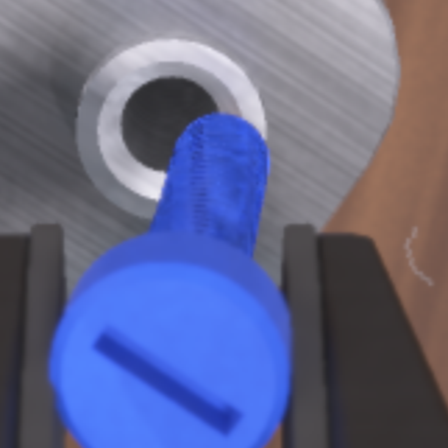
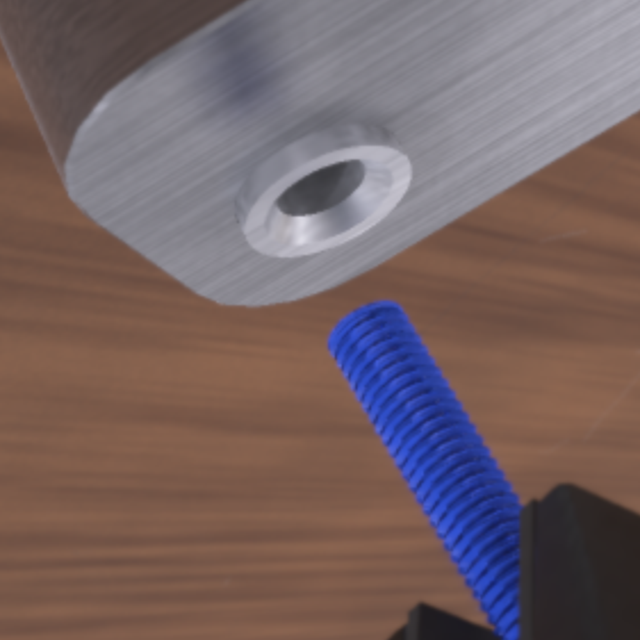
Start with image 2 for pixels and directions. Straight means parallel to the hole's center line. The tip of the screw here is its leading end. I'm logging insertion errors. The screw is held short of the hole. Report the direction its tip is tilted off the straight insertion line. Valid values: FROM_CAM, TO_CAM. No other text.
FROM_CAM
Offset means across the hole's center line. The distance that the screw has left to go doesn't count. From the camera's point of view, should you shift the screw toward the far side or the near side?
The near side
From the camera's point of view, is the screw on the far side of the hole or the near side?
The far side
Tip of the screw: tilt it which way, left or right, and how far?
4° to the right
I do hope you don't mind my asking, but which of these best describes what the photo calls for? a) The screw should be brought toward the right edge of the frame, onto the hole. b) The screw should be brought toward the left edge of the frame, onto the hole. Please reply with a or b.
a
